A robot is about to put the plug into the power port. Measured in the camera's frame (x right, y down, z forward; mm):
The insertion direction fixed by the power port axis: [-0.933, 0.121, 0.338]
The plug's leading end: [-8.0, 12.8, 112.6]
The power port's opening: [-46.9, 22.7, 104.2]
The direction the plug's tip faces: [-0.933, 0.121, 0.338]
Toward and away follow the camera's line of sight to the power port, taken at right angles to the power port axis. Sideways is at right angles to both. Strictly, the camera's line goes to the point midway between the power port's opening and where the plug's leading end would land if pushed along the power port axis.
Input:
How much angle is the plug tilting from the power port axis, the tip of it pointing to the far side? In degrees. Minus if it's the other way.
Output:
0

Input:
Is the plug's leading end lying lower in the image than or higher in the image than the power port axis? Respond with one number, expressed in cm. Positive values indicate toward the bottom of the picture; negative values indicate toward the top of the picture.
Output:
-0.80

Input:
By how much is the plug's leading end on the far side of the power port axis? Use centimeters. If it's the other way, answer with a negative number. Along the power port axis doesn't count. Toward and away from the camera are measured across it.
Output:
+2.04
